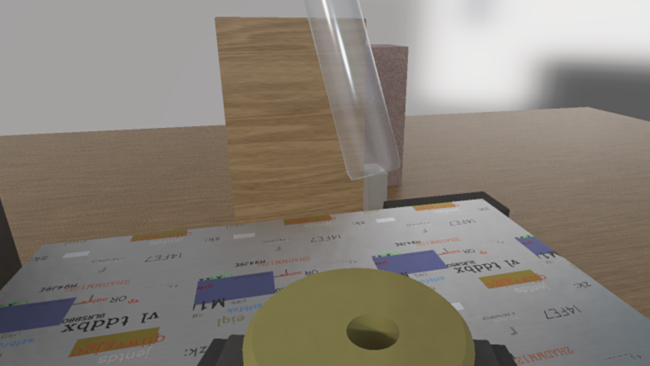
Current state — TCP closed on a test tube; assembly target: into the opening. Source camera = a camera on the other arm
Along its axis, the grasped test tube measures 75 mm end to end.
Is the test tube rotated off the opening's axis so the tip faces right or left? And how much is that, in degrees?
right, 16°

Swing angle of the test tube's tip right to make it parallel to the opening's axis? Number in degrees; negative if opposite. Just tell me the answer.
-16

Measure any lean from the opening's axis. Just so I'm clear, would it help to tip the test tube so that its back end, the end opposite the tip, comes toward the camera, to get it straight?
Yes

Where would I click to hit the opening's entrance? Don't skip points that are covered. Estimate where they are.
(372, 330)

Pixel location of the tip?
(375, 174)

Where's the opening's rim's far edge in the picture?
(373, 313)

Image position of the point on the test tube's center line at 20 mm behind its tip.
(343, 48)

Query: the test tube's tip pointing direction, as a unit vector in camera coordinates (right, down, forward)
[0.25, 0.97, -0.05]

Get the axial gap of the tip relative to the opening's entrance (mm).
28.9 mm

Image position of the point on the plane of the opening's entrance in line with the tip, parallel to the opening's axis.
(371, 331)
